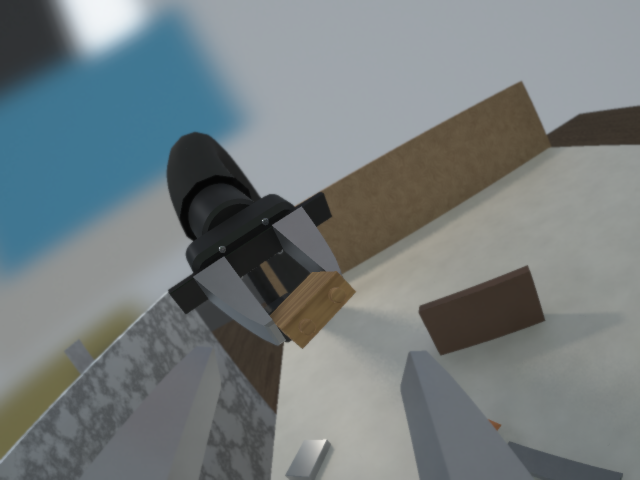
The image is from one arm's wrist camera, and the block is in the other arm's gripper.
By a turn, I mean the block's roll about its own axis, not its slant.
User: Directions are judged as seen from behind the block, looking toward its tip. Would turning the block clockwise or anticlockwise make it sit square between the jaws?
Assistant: Anticlockwise
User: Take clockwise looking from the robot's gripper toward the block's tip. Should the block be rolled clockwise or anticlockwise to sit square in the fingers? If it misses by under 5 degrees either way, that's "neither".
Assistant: Anticlockwise
